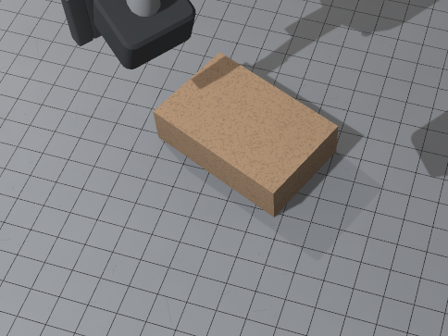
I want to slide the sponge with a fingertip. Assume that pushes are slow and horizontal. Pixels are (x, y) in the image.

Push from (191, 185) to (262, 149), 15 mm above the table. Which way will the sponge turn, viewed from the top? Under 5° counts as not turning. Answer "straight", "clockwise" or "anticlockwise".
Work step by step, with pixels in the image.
In the image, it goes mostly right.
The center of mass is at (245, 131).
The push's line passes below the center of mass.
Pushing right, below the center of mass, turns it counterclockwise.
Answer: anticlockwise
